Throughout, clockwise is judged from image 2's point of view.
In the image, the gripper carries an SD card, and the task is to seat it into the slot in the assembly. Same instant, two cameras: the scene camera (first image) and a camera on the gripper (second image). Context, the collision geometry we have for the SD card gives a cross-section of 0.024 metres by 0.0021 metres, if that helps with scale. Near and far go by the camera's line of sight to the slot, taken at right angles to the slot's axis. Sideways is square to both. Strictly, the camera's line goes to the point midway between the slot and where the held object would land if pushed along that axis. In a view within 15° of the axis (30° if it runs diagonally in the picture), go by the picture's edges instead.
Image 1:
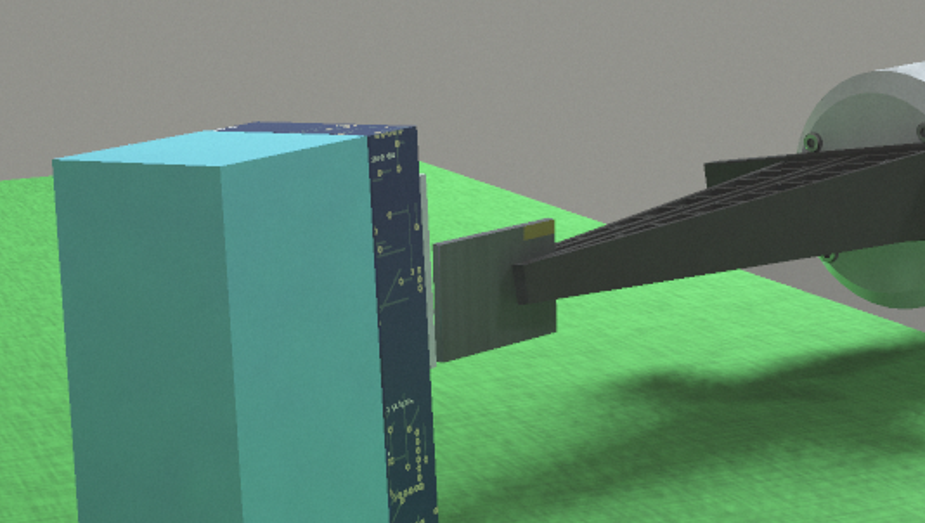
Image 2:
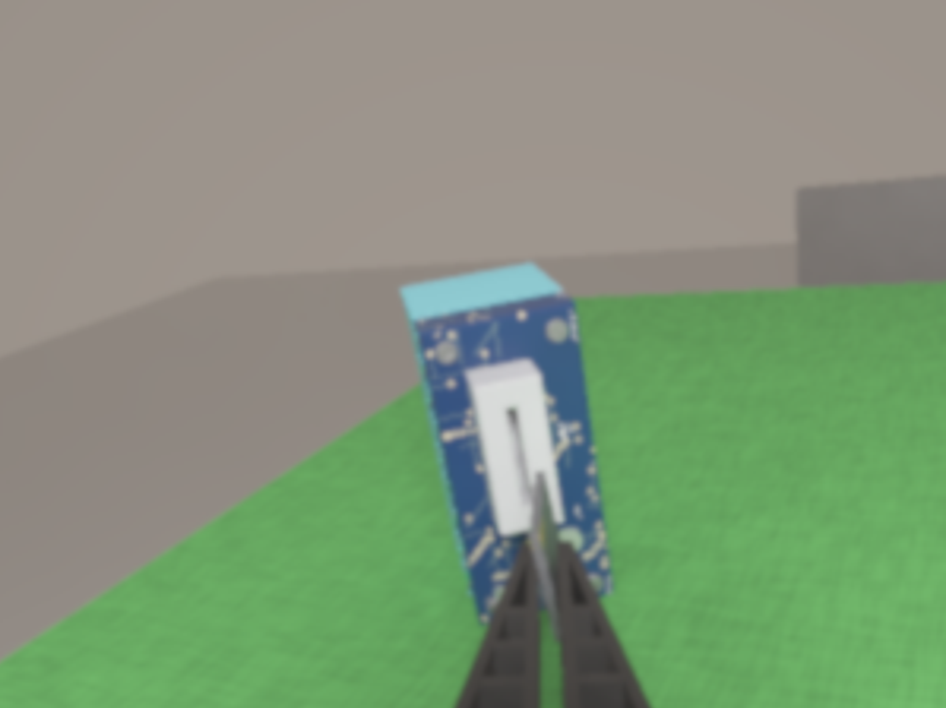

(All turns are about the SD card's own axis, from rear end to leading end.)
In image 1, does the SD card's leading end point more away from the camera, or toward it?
toward

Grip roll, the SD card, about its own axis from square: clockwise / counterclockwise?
counterclockwise
